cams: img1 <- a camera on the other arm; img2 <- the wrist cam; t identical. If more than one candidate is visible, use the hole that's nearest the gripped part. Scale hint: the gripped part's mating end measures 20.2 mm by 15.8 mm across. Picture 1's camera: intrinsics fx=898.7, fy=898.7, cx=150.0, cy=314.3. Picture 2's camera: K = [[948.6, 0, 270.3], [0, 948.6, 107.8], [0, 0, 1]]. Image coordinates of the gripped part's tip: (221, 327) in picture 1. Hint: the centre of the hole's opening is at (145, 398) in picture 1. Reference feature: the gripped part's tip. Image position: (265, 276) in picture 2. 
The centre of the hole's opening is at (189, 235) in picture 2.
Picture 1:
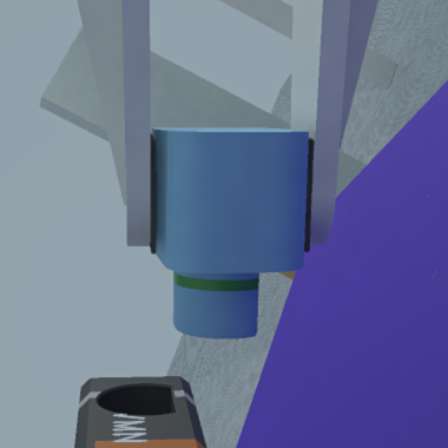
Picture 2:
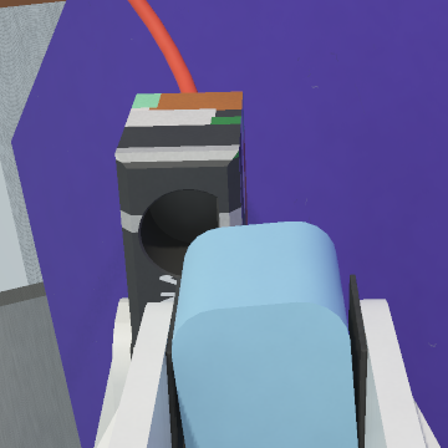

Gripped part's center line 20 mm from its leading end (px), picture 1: (223, 232)
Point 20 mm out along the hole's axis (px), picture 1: (144, 306)
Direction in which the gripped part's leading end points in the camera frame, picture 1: [0.00, 0.98, 0.22]
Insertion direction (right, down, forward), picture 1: [0.01, 0.97, 0.23]
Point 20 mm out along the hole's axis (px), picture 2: (181, 287)
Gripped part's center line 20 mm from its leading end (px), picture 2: (266, 336)
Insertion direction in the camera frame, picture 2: [0.00, -0.36, 0.93]
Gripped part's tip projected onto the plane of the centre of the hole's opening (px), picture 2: (266, 237)
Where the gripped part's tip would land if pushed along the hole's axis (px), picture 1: (220, 398)
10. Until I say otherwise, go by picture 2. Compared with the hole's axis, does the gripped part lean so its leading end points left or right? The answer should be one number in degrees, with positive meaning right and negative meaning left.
0
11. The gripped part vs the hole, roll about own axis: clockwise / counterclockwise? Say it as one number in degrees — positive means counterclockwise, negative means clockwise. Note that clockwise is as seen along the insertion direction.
4
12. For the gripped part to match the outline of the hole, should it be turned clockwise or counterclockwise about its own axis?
Clockwise
